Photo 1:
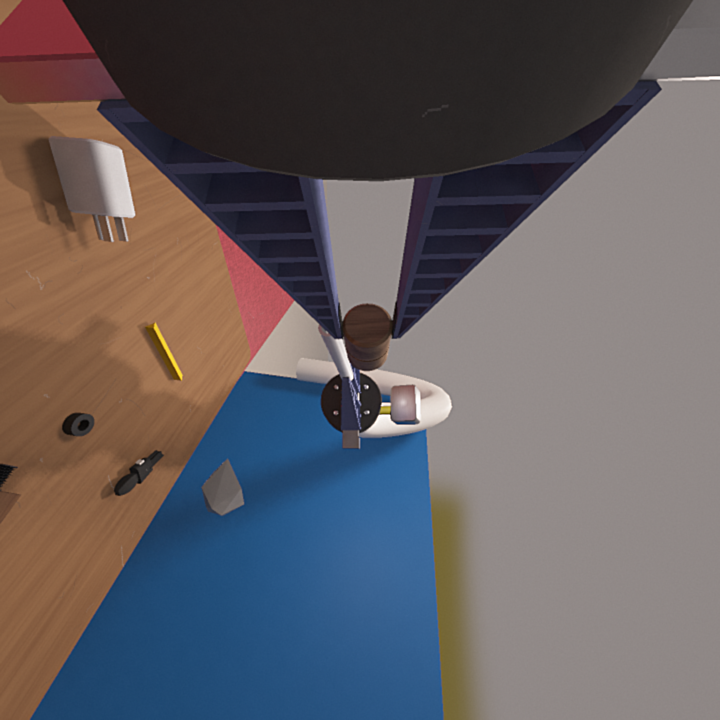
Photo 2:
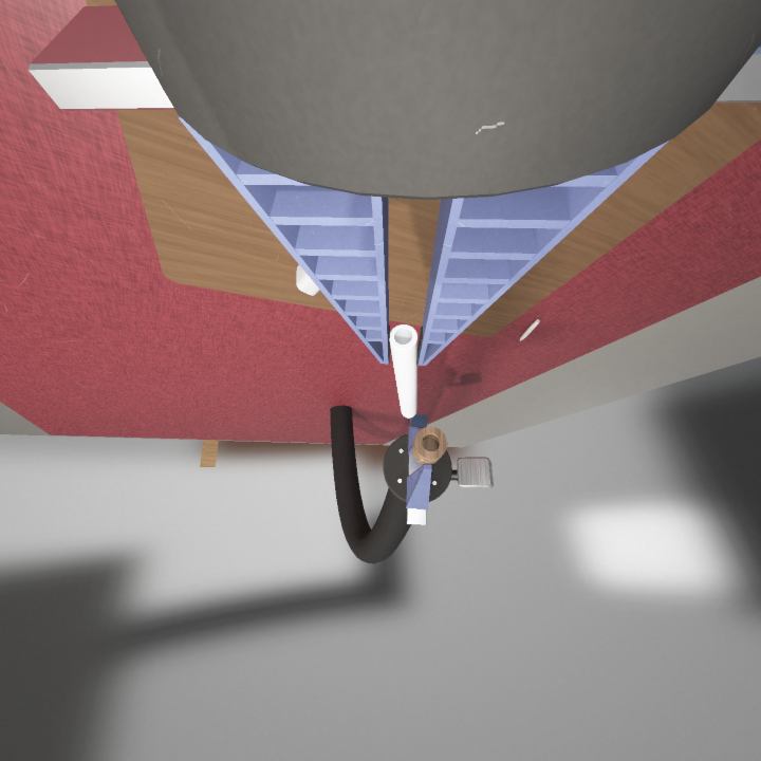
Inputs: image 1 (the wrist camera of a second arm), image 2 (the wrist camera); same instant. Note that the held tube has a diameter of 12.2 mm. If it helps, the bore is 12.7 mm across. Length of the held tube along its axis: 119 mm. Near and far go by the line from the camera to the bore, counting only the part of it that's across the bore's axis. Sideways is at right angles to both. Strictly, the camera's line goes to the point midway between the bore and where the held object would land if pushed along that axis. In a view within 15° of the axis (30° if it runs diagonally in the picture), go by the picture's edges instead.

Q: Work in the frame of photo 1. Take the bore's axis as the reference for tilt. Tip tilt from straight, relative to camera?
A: 4° toward the camera.
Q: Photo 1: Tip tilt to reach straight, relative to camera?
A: 4° away from the camera.
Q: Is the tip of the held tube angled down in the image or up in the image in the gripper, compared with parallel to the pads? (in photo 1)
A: down
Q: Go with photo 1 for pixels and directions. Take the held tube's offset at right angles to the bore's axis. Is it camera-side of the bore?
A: No.
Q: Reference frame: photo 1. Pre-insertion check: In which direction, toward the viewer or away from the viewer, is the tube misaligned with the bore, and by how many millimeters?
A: Away from the viewer, 20.3 mm
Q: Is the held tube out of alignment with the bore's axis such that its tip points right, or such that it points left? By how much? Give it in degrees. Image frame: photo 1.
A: 3 degrees left
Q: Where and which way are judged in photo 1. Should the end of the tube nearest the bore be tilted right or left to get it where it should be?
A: right
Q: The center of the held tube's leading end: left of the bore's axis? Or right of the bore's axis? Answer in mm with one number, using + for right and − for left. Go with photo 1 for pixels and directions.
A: -21.6
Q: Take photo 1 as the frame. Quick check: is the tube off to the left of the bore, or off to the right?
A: It's off to the left.
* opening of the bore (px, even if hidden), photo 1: x=367, y=351
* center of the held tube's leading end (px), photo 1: x=327, y=327
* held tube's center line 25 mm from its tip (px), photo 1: x=333, y=342
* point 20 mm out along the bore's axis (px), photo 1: x=366, y=364
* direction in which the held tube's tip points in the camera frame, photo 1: [-0.07, -0.30, -0.95]
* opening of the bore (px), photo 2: x=431, y=442
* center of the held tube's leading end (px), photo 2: x=408, y=410
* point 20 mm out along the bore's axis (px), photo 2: x=434, y=436
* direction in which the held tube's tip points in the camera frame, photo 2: [0.12, 0.35, 0.93]
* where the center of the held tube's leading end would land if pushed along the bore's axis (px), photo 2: x=408, y=410
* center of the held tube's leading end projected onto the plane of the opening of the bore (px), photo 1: x=327, y=326
